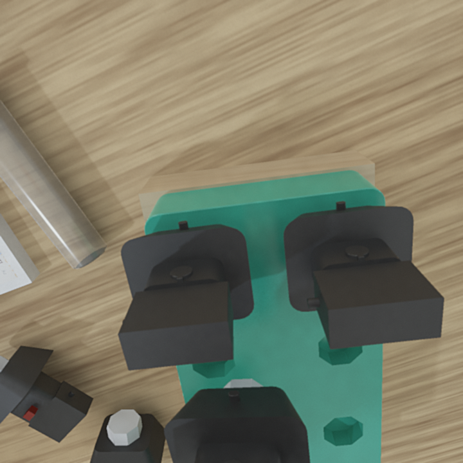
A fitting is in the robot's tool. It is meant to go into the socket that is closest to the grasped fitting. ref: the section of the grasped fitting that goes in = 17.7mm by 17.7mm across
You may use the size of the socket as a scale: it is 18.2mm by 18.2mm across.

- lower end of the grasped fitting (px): [245, 397]
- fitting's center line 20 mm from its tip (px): [240, 447]
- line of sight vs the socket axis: 41°
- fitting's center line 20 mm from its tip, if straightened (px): [247, 447]
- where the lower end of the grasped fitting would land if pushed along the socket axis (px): [243, 347]
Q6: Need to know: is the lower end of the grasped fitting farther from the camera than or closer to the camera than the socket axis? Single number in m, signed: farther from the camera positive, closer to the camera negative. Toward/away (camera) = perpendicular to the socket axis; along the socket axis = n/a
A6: -0.0071
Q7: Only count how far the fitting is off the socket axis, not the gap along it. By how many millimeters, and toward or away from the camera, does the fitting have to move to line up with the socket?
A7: 7.1 mm away from the camera.
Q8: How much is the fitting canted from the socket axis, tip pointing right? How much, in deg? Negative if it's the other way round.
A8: 6
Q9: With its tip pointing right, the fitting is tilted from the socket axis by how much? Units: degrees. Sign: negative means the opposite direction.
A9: 6
